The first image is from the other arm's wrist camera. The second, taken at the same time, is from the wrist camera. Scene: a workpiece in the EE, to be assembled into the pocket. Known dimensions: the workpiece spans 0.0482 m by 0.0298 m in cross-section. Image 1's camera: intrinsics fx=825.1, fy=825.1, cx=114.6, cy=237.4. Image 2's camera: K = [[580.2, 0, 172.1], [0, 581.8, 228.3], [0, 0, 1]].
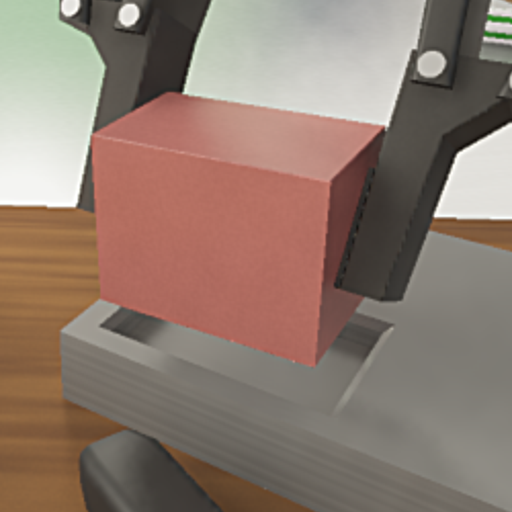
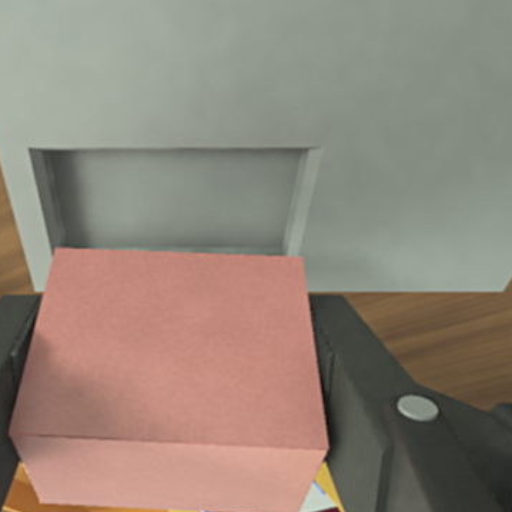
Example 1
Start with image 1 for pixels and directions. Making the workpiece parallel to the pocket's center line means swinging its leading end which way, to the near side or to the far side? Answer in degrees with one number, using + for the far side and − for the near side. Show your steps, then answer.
If it were straight, the workpiece would be seen about 57° from end-on
It's seen about 58° from end-on
Its rear end leans 58 - 57 = 1° to the far side, so its leading end points to the near side
Final answer: 1
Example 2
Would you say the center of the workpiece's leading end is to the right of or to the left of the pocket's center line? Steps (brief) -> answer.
Leading end at [233, 297], pocket at [247, 325]
Gap along the axis ≈ 13.5 mm
Pushed straight in, it lands at [228, 348]
Its miss has a component of 16.3 px left
Scale that way ≈ 4.47 px/mm
Offset = 16.3 / 4.47 = 3.6 mm
Final answer: Left
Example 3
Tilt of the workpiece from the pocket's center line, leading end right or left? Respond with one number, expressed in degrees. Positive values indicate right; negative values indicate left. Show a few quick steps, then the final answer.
Leading end at [233, 297]
30 mm back along its center line: [236, 168]
If it were straight, that would be at [243, 169]
The difference has a component of 7.5 px left
At about 5.14 px/mm, that's 7.5 / 5.14 = 1.5 mm
Its rear end leans asin(1.5 / 30) = 3° that way, so its leading end points right
Final answer: 3
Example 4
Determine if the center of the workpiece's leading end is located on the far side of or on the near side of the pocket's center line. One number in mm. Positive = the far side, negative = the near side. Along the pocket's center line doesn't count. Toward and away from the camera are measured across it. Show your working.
Image 1: leading end at [233, 297], pocket at [247, 325]
Image 2: leading end at [177, 297], pocket at [175, 218]
Let g be the gap along the axis, d the offset away from image 1's camera, and s the offset to the right in image 1
s ≈ -3.6 mm
In image 1 it looks 5.6 mm out along the axis: 0.82 g + 0.57 d + 0.01 s = 5.6
In image 2 it looks 16.9 mm out along the axis: 0.71 g - 0.65 d - 0.27 s = 16.9
Solving: g = 13.6 mm, d = -9.7 mm
Final answer: -9.7
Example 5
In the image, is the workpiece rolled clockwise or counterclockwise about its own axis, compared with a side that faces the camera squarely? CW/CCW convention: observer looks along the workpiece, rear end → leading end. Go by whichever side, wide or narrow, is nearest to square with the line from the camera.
Clockwise
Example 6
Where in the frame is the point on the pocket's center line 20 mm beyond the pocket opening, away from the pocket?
[254, 250]
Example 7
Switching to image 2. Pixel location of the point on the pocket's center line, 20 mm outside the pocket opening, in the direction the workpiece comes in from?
[175, 291]
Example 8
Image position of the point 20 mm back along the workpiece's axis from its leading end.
[172, 382]
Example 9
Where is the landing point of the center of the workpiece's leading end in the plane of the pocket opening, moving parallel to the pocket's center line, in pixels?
[177, 250]
